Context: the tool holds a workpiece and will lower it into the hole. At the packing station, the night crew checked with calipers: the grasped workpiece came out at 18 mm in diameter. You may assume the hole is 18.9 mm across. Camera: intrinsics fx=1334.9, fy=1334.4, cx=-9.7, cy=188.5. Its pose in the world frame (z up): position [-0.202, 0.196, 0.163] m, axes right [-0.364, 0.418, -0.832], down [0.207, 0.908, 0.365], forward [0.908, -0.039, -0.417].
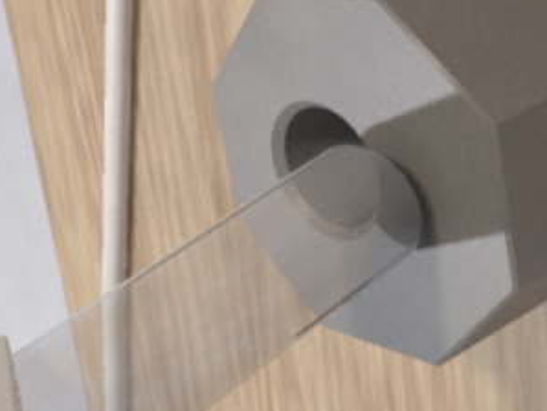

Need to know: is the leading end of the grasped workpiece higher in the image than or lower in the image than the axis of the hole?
Lower
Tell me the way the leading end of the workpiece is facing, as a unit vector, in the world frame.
[0.15, -0.08, -0.98]
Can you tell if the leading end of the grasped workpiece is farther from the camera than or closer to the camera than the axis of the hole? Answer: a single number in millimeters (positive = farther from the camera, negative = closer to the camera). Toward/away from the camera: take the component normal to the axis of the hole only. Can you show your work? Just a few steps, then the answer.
Leading end at (367, 202), hole at (323, 171)
Gap along the axis ≈ 3.4 mm
Pushed straight in, it lands at (384, 193)
Its miss has a component of 43.1 px closer to the camera
Scale that way ≈ 4.55 px/mm
Offset = 43.1 / 4.55 = 9.5 mm
Answer: -9.5
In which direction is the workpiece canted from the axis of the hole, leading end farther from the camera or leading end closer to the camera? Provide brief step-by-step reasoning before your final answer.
Leading end at (367, 202)
50 mm back along its center line: (118, 378)
If it were straight, that would be at (70, 356)
The difference has a component of 26.8 px closer to the camera
At about 3.64 px/mm, that's 26.8 / 3.64 = 7.4 mm
Its rear end leans asin(7.4 / 50) = 9° that way, so its leading end points farther from the camera
Answer: Farther
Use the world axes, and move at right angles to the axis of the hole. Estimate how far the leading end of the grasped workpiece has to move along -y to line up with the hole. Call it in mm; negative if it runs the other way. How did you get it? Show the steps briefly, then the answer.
Move down in the image ≈ -6.7 mm, along [-0.09, 1.00, 0.00]
Move farther from the camera ≈ 9.5 mm, along [1.00, 0.09, 0.00]
y: -6.7 × 1.0 + 9.5 × 0.09 = -5.8 mm
Answer: 5.8
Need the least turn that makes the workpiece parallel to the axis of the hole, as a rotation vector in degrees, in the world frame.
[5, 9, 0]
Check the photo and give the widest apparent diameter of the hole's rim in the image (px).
131
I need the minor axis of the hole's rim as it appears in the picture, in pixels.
82
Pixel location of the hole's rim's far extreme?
(288, 189)
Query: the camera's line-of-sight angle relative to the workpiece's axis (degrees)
43
